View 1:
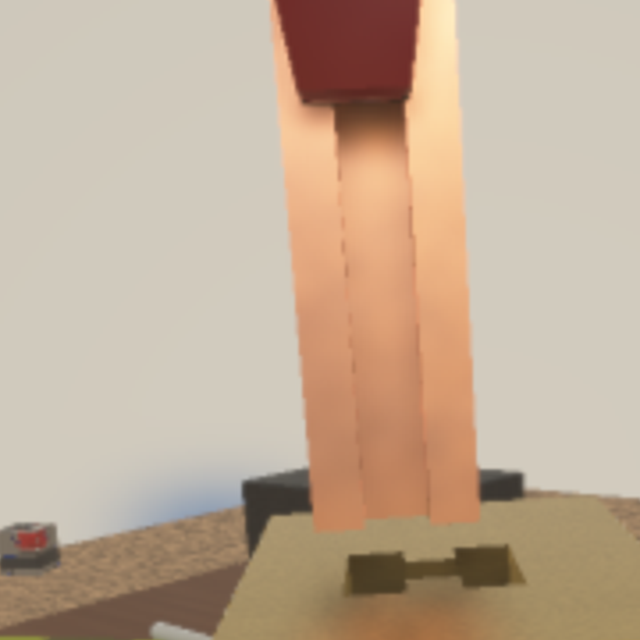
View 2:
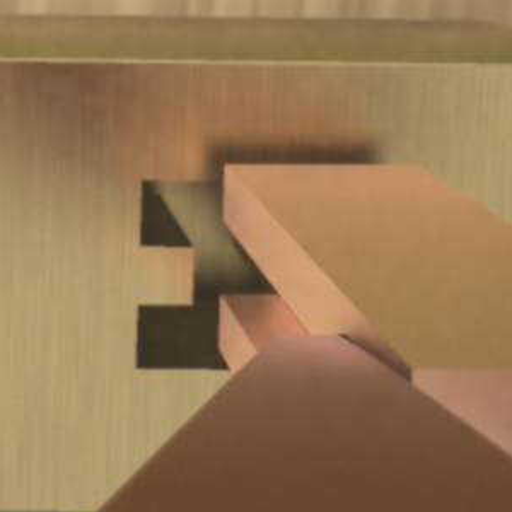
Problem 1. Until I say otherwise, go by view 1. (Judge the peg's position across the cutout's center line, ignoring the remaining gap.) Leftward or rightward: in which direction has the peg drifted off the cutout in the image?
Leftward
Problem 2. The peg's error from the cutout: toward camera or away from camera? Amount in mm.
Away from camera, 9.2 mm.
